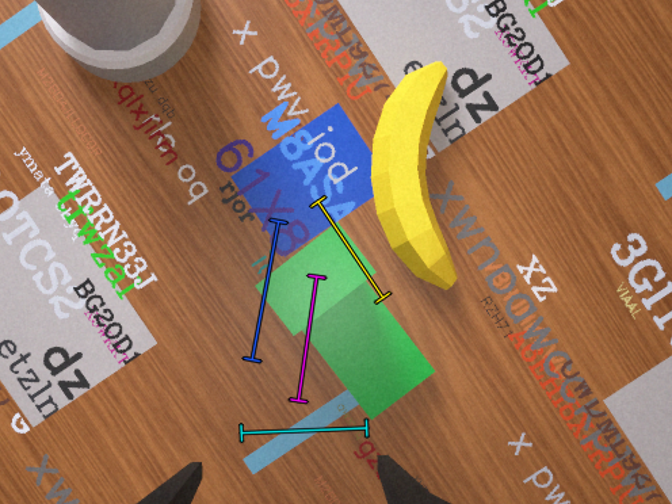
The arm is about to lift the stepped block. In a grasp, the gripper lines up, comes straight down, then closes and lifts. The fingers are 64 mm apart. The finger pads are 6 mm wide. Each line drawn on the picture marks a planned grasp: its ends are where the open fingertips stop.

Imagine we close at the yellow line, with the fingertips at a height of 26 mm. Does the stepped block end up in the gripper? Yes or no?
Yes
